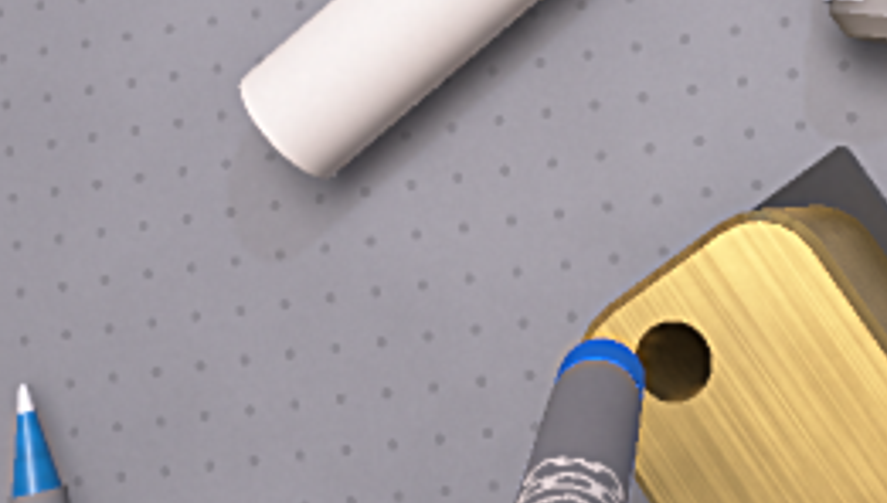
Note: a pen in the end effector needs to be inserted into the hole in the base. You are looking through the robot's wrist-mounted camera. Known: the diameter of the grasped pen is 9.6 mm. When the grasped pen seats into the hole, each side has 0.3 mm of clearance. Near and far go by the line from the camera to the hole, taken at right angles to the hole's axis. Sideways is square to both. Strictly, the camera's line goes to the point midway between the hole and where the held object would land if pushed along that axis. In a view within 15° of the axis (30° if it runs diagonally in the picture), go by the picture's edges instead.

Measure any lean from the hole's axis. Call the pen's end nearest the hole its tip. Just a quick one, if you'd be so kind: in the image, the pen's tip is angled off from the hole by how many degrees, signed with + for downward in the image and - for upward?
-11.5°
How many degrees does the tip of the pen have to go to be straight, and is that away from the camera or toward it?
10.0°, toward the camera
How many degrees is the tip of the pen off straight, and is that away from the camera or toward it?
10.0°, away from the camera
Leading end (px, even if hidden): (601, 379)
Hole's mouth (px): (673, 361)
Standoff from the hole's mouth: 31 mm
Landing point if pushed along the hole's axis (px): (671, 353)
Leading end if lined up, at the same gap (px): (603, 389)
